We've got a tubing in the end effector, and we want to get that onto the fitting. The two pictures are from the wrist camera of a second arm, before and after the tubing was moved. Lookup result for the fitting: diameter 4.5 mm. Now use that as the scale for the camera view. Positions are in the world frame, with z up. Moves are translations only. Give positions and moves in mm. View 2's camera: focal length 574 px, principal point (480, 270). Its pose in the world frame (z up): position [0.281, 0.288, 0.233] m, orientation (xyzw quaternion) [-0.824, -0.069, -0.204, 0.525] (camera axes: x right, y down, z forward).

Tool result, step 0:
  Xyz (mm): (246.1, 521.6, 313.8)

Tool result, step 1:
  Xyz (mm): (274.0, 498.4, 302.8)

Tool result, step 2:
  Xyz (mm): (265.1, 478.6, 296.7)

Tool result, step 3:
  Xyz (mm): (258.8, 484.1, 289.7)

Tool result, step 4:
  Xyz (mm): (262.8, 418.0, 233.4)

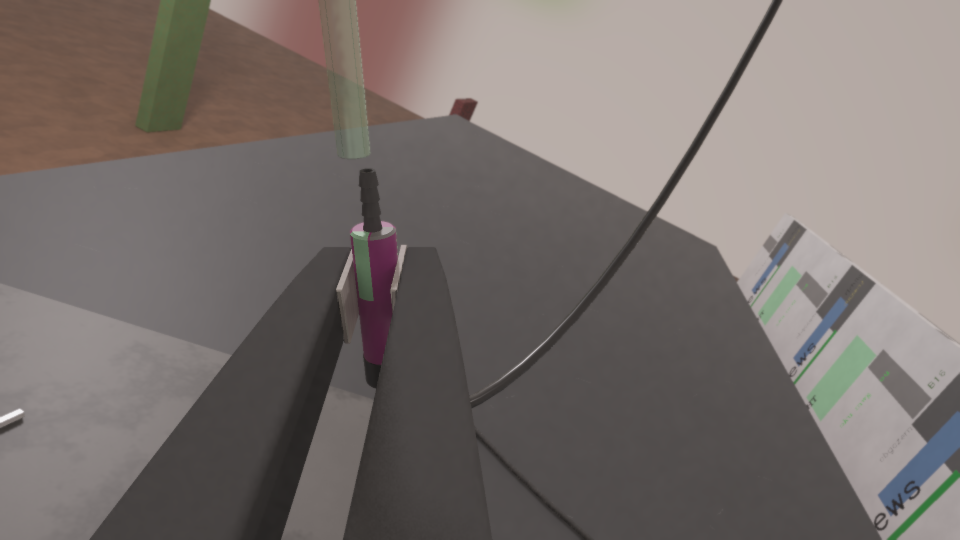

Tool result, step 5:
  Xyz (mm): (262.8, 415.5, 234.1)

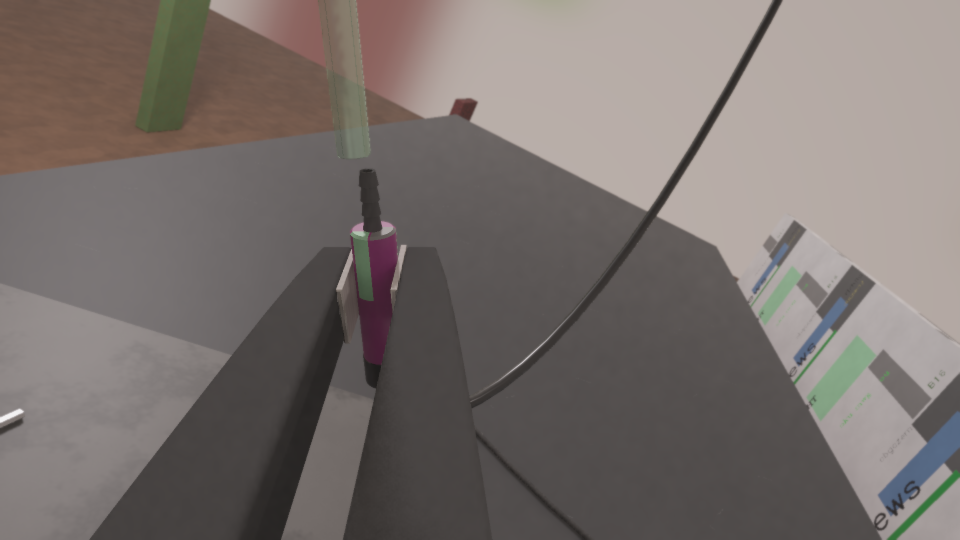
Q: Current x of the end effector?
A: 262.8 mm
